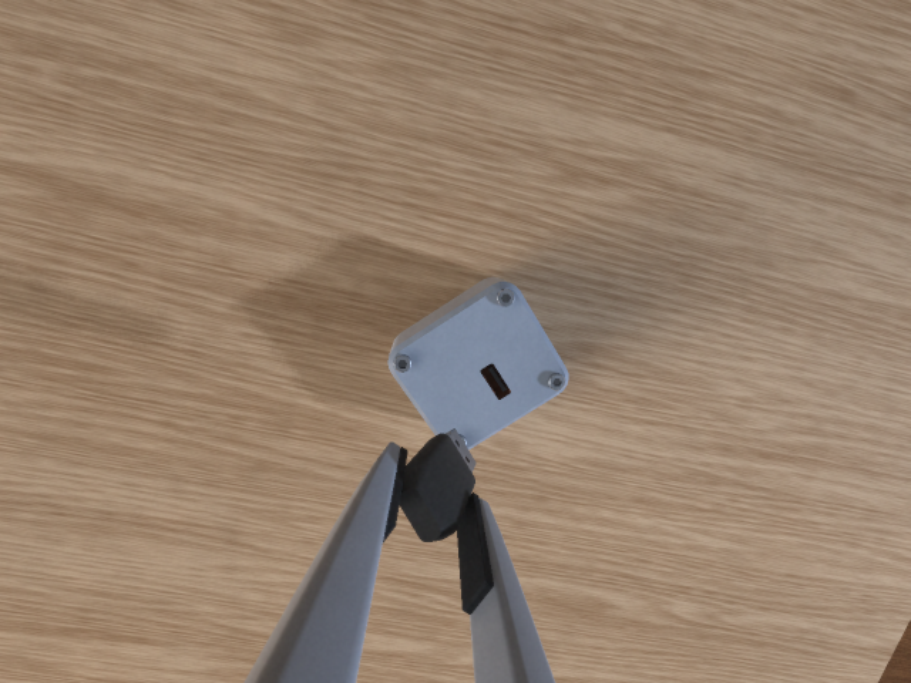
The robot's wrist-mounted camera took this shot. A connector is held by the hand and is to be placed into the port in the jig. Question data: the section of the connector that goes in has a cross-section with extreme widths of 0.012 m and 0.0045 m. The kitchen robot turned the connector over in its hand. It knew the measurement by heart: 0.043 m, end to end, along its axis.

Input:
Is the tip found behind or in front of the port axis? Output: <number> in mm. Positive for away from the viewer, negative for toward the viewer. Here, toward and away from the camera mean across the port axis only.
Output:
+8.5
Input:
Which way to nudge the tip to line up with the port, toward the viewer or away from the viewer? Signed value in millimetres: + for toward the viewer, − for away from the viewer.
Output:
+8.5
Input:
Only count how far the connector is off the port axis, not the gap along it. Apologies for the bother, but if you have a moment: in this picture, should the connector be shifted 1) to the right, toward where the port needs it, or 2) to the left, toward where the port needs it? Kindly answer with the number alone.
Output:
1
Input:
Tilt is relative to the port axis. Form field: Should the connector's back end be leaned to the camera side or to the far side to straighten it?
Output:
The back end should be leaned 13° to the far side.
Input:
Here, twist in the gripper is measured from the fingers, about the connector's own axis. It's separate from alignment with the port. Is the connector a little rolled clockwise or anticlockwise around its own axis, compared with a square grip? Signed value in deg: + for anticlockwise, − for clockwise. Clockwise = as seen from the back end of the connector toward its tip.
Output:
-21
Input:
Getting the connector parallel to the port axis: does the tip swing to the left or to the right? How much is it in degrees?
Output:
12 deg left
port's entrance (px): (495, 381)
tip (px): (459, 449)
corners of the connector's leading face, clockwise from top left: (442, 435), (455, 427), (476, 463), (464, 470)
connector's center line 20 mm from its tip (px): (444, 473)
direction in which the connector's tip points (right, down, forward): [0.19, -0.06, 0.98]
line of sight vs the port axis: 20 deg
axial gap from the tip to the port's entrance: 21.7 mm
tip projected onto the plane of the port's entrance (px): (454, 420)
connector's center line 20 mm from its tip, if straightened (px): (466, 485)
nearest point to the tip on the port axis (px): (507, 404)
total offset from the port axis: 19.3 mm
